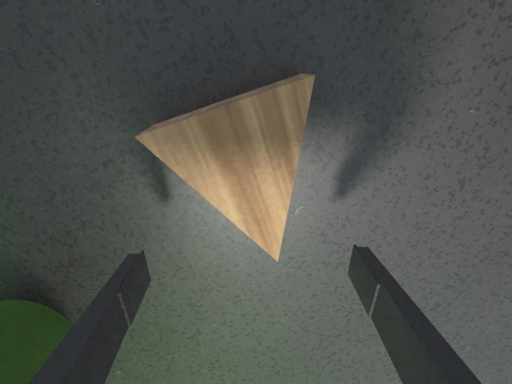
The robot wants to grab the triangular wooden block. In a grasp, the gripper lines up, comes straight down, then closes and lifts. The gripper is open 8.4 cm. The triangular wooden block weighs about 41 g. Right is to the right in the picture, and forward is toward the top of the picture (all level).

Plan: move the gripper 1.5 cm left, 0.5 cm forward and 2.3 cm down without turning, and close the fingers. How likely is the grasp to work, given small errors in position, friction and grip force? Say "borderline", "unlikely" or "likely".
borderline

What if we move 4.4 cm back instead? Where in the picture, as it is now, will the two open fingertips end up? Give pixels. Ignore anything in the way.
(165, 335) and (336, 329)

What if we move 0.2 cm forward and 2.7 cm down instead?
(165, 225) and (331, 221)

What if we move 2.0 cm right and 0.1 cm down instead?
(198, 262) and (396, 256)

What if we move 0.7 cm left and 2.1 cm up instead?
(105, 309) and (352, 300)
